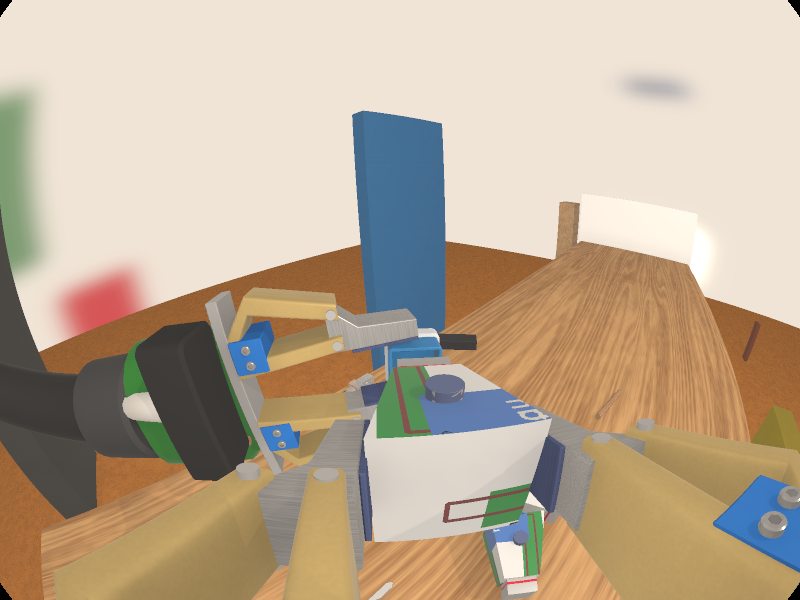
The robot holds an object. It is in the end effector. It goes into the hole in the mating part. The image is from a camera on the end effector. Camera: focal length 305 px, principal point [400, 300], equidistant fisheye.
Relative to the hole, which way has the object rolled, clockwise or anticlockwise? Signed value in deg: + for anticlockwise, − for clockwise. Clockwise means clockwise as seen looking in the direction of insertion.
0
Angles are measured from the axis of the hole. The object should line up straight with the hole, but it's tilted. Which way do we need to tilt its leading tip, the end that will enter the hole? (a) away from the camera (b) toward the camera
b
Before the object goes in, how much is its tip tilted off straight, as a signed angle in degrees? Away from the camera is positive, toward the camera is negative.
+2°
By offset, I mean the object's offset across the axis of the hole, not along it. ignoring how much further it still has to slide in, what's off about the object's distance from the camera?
it's too close
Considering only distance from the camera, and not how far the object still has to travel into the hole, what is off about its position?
It is too close to the camera
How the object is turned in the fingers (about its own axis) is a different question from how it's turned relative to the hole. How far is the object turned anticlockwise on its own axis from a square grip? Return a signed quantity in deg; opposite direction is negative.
0
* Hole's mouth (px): [415, 372]
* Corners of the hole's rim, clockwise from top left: [392, 352], [439, 350], [437, 390], [392, 392]
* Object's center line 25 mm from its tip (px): [431, 411]
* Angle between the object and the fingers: 16°
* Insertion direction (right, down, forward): [-0.07, -0.25, 0.96]
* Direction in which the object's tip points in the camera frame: [-0.07, -0.23, 0.97]
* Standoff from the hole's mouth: 18.8 mm
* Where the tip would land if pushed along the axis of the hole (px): [416, 360]
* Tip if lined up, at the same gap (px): [420, 392]
